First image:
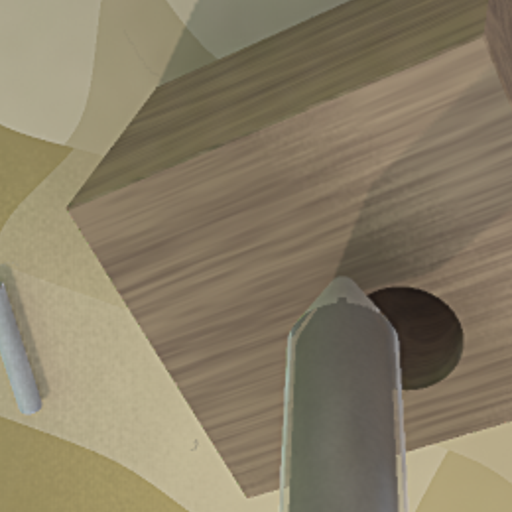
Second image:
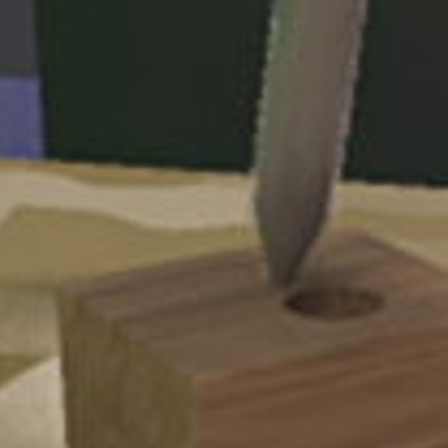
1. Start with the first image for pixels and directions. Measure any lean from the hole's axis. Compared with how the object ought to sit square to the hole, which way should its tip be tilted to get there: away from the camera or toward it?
Away from the camera
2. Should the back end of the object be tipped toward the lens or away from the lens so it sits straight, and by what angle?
Toward the lens, 6°
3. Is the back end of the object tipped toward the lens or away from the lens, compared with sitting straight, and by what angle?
Away from the lens, 6°
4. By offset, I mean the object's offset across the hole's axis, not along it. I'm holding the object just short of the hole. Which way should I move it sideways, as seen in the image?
Right.
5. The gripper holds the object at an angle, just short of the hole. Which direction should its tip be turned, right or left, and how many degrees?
Right, 9 degrees
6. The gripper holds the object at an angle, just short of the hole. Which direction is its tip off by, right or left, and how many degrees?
Left, 9 degrees
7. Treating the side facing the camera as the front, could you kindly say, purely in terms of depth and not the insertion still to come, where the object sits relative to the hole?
In front of it
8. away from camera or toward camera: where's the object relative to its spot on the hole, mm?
toward camera, 7.7 mm
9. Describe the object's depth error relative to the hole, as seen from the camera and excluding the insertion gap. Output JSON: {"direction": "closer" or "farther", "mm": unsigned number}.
{"direction": "closer", "mm": 7.7}
